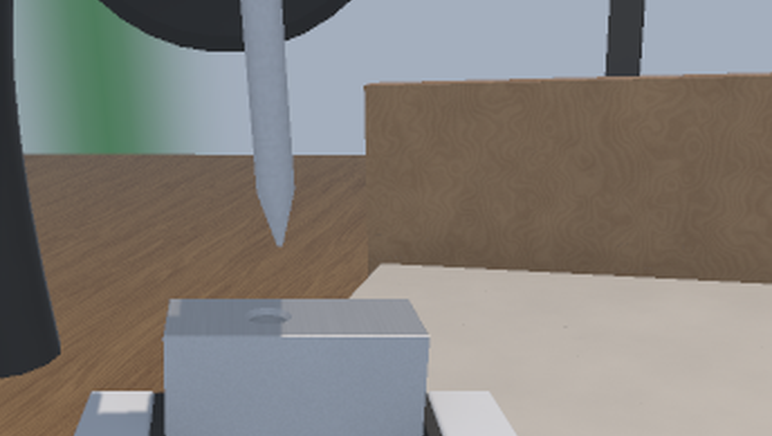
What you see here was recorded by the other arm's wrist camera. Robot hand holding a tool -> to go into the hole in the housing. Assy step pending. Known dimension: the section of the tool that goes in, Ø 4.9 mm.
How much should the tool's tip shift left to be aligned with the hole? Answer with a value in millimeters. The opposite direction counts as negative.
1.4

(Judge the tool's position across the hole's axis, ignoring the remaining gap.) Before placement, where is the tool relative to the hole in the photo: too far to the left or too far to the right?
It's too far to the right.

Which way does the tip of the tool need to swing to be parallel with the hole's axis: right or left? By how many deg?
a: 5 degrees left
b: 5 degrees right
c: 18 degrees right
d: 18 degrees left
a

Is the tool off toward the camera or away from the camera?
toward the camera

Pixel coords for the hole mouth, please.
(268, 315)

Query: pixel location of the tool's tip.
(279, 245)

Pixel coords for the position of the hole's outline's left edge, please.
(250, 315)

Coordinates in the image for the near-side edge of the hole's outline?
(268, 322)

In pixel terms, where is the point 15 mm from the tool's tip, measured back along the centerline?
(271, 129)

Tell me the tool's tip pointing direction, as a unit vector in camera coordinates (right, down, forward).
[0.09, 0.93, 0.34]

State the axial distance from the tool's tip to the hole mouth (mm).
13.0

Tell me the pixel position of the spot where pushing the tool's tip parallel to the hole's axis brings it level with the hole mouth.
(278, 339)

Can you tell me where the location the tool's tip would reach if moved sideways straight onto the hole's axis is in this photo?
(270, 227)
